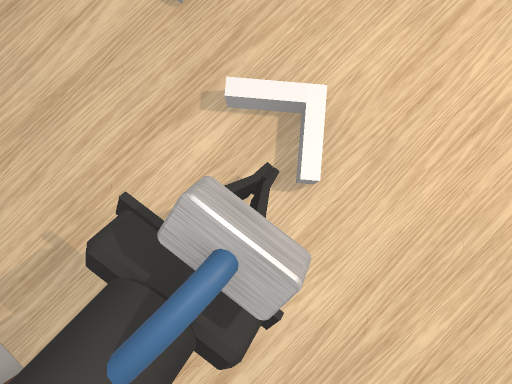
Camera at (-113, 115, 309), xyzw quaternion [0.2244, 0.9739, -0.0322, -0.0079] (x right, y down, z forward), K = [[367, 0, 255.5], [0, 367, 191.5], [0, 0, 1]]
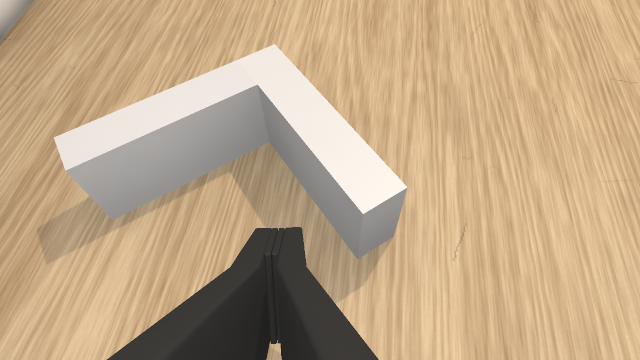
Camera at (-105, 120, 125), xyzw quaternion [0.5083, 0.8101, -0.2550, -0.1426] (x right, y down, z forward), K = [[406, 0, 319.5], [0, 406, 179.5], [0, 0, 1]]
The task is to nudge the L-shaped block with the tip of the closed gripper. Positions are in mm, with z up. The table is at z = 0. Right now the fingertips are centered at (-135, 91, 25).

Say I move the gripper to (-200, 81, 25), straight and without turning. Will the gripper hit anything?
Yes

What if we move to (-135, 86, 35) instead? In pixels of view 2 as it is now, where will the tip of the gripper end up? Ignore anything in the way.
(258, 245)

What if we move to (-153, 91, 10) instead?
(314, 237)
